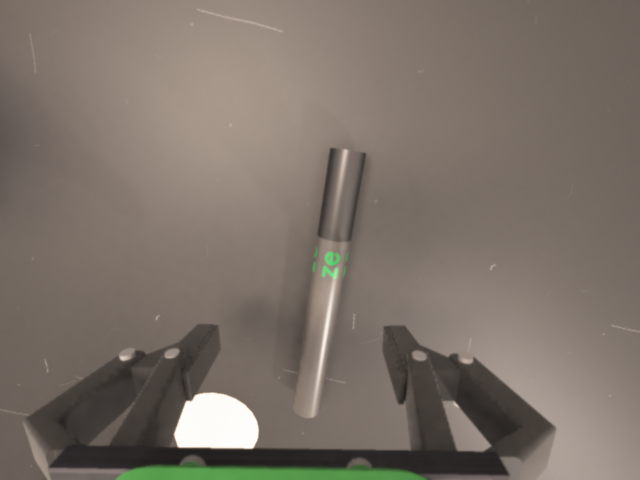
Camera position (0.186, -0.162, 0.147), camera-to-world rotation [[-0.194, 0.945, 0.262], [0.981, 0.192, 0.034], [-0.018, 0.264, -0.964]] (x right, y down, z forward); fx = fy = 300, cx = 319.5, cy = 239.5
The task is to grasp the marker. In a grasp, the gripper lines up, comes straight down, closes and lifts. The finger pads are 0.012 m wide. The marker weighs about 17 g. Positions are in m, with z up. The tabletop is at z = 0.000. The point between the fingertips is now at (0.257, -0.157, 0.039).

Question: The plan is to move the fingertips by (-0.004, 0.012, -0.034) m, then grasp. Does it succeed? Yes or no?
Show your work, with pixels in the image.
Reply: Open fingertips: (266, 297) and (395, 298)
Their height above the table: 0.005 m
Way in: clear.
The fingers overlap it by 0.011 m from their tips.
Width at the pads: 0.017 m
Once gripped, the pads press on it head-on.
Weight: about 17 g
Center of mass: (325, 293), 0.004 m horizontally from the middle of where it's gripped
The pads can hold that.
Answer: Yes
